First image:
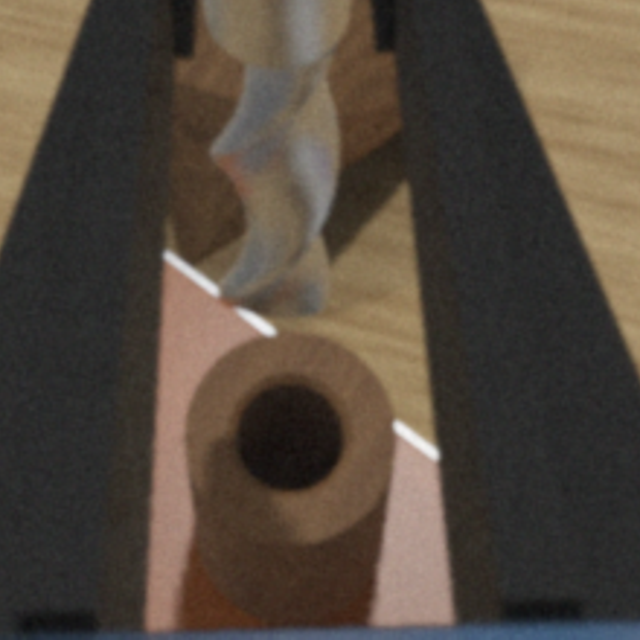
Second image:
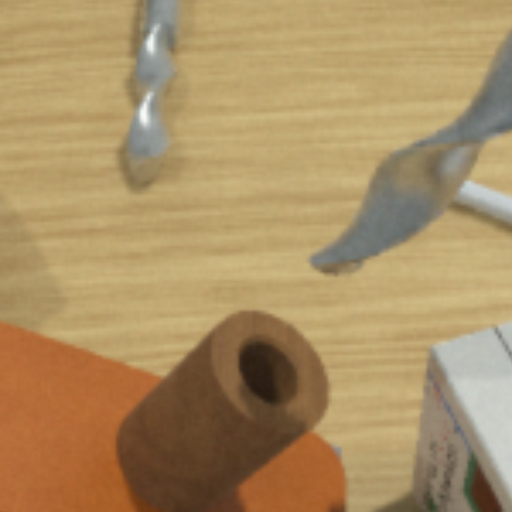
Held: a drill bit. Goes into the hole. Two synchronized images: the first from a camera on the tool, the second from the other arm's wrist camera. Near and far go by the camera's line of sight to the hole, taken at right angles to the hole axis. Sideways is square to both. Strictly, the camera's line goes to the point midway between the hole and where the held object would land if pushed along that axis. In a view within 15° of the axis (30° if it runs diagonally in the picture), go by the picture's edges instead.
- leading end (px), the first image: [272, 294]
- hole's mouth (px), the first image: [290, 434]
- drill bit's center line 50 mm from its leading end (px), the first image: [276, 58]
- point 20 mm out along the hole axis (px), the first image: [290, 376]
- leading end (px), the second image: [336, 261]
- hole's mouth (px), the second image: [271, 370]
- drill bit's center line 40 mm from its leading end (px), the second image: [490, 110]
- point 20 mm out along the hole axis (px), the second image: [335, 315]
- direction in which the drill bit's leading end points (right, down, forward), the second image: [-0.51, 0.39, 0.77]
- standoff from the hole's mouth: 28 mm
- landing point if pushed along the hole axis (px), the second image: [247, 343]
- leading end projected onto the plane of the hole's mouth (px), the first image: [274, 382]
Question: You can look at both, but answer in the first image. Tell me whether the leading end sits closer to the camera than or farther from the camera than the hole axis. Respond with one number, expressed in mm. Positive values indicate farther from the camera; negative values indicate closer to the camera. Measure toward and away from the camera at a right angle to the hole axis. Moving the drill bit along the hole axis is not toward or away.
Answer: +6
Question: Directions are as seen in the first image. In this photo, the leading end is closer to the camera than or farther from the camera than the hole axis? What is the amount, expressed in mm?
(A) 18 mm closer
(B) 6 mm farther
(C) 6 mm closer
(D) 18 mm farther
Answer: B
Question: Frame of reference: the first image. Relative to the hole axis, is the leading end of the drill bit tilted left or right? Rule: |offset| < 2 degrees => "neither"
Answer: neither
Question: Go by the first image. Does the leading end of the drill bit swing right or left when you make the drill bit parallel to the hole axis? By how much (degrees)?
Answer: right, 1 degree
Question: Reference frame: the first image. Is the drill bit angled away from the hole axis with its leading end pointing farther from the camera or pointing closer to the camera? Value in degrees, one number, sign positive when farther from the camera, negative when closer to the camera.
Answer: -2
